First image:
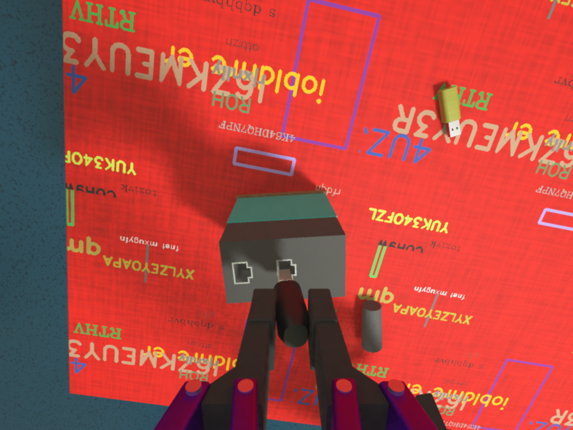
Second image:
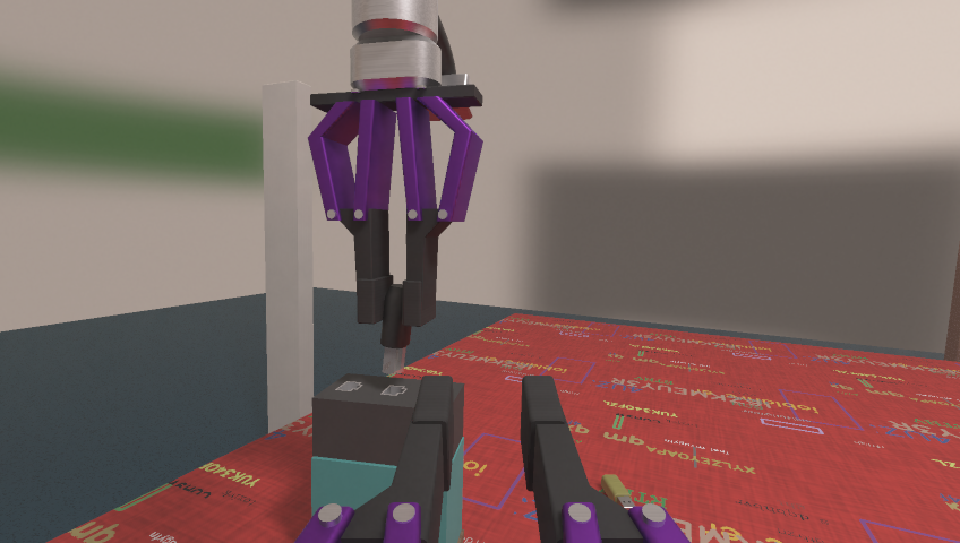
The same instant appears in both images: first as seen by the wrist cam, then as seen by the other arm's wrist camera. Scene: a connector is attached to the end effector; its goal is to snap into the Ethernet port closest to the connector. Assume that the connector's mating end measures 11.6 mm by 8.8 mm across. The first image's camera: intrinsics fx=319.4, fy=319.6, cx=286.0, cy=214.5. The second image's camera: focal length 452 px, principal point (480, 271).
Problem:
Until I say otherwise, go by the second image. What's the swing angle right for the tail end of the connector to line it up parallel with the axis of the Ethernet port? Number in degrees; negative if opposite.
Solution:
-5
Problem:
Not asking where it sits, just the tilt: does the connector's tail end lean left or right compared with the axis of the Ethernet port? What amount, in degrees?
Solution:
5° right
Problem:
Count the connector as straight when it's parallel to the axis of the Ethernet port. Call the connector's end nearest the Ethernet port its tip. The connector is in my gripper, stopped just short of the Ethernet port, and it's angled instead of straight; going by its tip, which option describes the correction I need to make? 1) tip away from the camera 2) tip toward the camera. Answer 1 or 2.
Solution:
2
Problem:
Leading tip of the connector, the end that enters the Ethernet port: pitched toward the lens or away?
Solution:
Away
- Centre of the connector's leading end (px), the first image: (283, 278)
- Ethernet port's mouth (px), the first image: (284, 270)
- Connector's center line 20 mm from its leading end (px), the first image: (287, 299)
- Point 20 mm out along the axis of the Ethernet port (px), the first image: (285, 289)
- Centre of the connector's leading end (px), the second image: (392, 371)
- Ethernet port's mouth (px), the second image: (393, 390)
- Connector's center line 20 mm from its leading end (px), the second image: (395, 335)
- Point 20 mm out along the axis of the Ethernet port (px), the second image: (393, 354)
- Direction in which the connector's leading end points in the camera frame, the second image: [-0.12, 0.99, 0.12]
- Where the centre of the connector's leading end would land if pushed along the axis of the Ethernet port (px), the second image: (392, 389)
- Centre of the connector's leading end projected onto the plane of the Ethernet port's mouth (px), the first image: (283, 269)
